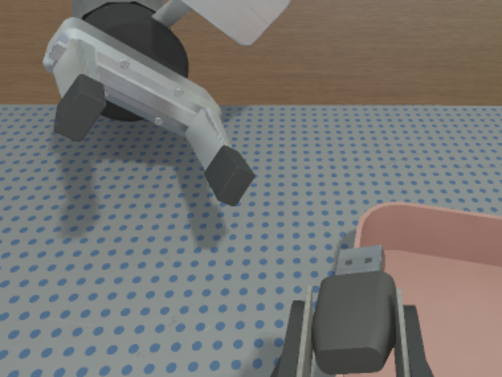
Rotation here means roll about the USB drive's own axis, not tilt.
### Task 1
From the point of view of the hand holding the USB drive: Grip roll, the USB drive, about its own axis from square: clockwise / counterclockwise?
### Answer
counterclockwise
